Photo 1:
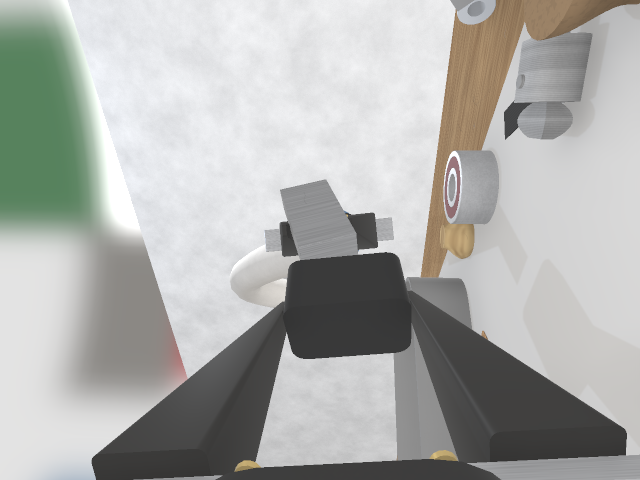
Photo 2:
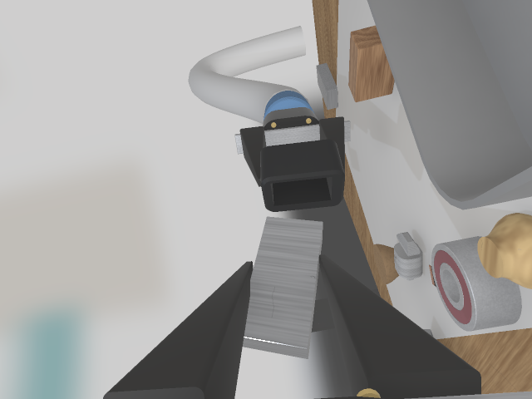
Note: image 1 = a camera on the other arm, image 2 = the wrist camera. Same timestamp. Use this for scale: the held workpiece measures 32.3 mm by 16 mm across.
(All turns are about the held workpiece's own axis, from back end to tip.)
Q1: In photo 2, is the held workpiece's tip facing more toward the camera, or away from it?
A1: away
